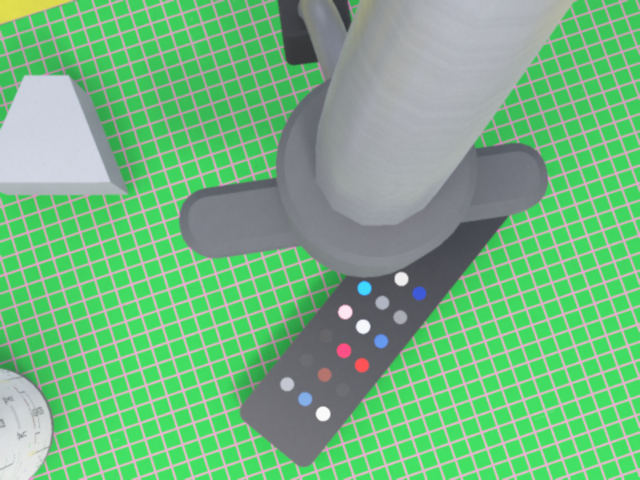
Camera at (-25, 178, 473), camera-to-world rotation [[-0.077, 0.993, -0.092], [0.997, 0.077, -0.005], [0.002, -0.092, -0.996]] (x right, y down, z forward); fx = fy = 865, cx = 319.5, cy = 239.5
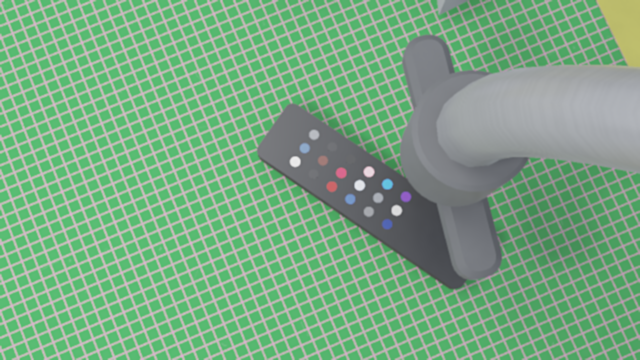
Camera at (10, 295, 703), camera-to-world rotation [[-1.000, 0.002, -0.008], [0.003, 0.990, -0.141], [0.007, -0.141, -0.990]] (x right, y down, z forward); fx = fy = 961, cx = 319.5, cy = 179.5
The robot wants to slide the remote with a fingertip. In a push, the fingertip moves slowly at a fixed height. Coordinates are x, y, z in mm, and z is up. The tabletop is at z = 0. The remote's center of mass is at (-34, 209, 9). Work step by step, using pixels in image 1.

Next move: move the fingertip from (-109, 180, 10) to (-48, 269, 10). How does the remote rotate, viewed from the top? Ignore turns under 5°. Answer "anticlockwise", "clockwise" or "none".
Center of mass: (376, 308)
Path: (333, 164) to (490, 291)
Looking along the push, its line passes 46 mm left of the center of mass.
Pushing on the left turns it clockwise.
Answer: clockwise
